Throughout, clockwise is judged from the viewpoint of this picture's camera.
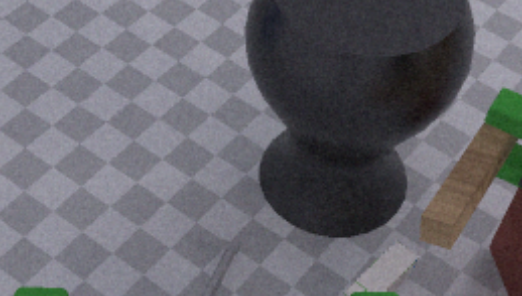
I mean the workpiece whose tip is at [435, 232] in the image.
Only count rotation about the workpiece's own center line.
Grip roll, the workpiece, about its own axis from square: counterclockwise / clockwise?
counterclockwise
